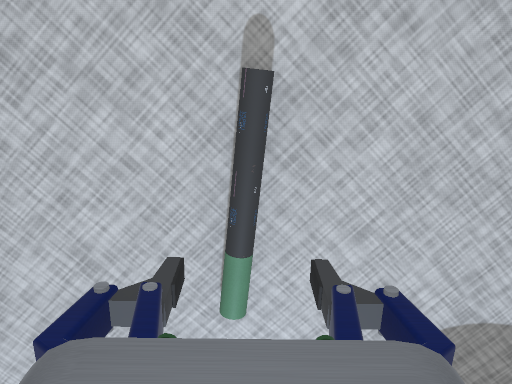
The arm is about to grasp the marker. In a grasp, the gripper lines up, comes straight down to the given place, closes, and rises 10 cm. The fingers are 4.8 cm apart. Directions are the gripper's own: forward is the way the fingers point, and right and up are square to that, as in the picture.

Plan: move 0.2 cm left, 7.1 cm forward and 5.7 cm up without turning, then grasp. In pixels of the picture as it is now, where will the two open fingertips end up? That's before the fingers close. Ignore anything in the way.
(200, 100) and (294, 102)

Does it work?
Yes.
